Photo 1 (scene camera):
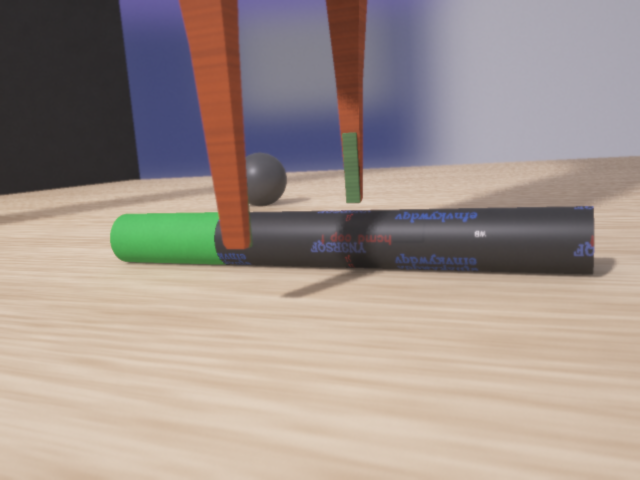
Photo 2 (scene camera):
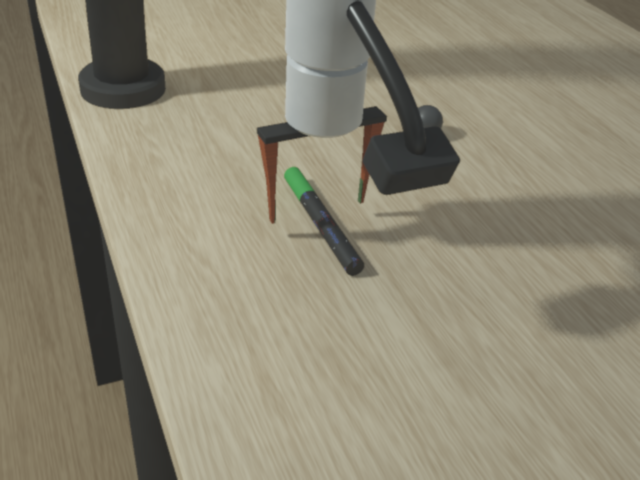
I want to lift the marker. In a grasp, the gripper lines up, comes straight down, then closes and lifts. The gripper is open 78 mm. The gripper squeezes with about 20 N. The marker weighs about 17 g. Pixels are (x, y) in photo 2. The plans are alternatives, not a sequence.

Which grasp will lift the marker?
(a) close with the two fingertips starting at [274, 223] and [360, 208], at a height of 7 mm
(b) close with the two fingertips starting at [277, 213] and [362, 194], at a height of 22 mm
(a)

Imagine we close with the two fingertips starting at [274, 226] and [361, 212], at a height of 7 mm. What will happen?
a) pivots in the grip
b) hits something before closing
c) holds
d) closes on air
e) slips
c

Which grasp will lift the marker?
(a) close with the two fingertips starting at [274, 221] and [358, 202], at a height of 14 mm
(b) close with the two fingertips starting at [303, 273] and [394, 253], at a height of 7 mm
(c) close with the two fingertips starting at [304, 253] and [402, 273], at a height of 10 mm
(b)

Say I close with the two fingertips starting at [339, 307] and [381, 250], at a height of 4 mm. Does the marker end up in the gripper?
No

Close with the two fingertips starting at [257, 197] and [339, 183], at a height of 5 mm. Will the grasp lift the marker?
Yes.

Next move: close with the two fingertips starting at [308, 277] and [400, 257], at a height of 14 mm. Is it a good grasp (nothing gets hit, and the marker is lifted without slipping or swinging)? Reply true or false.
false
